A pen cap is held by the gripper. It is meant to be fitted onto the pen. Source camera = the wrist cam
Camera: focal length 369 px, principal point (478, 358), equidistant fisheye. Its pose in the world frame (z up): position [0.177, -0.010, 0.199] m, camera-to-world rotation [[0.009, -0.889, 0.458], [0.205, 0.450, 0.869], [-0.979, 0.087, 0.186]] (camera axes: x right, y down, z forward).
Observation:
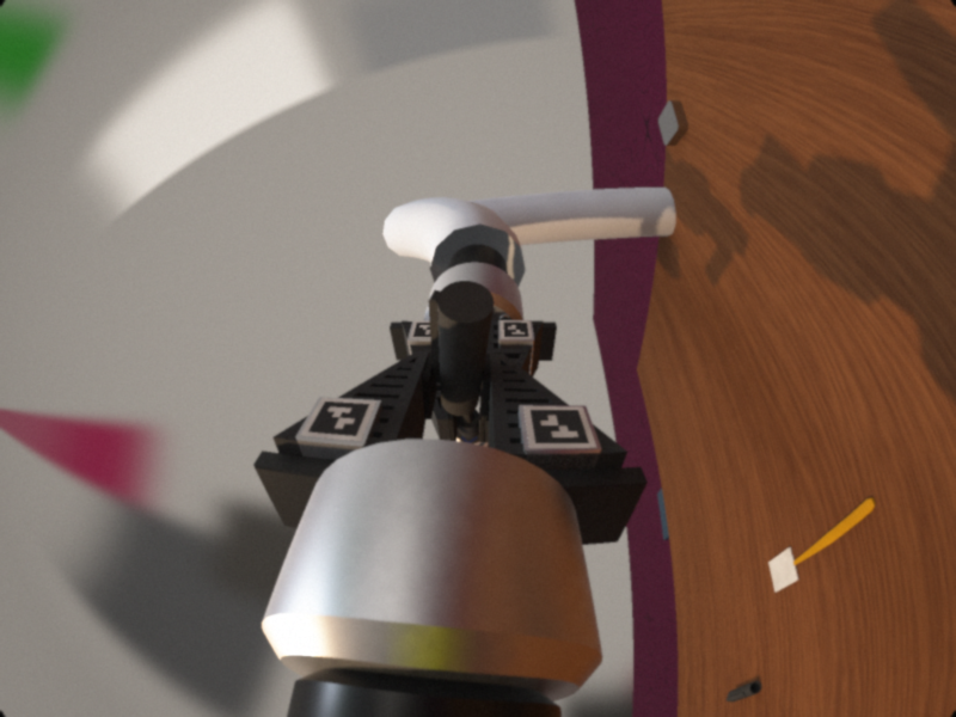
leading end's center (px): (459, 398)
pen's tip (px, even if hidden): (466, 409)
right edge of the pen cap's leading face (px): (478, 396)
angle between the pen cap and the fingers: 62 degrees
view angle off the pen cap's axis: 26 degrees
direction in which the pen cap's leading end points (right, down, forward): [-0.07, 0.54, 0.84]
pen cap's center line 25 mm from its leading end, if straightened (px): (454, 371)
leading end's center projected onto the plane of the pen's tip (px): (462, 408)
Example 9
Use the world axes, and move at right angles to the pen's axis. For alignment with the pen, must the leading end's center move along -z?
yes
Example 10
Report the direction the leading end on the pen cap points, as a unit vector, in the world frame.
[-0.10, 0.96, 0.27]
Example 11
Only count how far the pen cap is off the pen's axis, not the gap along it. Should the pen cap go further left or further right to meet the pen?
right
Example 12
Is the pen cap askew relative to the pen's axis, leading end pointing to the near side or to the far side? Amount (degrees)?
4 degrees to the near side
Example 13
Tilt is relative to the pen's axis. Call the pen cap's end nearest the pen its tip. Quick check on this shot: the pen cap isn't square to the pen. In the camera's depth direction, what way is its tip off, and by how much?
Toward the camera, 4°
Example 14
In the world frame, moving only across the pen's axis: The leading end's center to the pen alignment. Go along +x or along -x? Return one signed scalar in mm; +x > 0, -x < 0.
-0.2
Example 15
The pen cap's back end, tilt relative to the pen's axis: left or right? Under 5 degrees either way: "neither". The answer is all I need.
right
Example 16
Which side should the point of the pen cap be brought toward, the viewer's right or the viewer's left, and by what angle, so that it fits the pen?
The viewer's right, 7°
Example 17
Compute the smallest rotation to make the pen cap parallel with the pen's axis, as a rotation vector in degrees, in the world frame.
[-6, 1, -5]
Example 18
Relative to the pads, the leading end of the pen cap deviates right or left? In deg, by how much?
3 degrees left
